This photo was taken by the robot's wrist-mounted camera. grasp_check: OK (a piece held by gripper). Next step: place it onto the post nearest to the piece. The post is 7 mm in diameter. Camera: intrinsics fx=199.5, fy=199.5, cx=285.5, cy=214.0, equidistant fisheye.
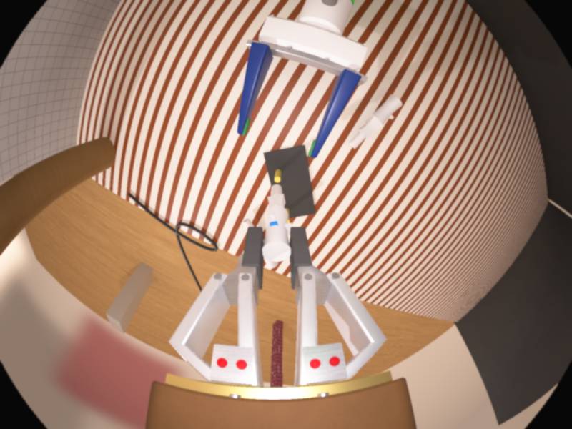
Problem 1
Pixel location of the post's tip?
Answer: [277, 179]
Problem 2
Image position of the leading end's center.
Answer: [276, 188]
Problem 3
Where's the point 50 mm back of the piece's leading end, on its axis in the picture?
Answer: [276, 217]
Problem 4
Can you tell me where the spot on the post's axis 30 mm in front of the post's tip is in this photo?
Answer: [276, 188]
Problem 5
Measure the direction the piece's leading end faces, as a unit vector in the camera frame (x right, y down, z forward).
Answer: [-0.04, -0.59, 0.81]
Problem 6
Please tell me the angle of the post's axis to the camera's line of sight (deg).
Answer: 18°
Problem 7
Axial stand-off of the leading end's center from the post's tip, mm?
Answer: Unclear from this far: probably 9 to 33 mm. A closer look would help.
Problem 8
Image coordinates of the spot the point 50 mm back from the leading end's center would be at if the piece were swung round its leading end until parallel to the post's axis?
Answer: [274, 210]
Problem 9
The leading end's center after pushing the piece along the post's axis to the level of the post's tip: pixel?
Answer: [277, 181]
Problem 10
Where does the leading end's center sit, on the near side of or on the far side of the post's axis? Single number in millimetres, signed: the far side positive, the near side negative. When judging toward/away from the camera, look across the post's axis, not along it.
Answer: 1.8
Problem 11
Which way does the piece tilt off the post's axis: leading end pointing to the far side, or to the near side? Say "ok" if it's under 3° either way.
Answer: Near side
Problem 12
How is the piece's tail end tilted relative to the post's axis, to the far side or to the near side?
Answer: Far side
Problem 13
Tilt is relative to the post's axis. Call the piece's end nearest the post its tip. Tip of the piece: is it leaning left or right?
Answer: Left.
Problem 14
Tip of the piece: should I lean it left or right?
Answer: Right.
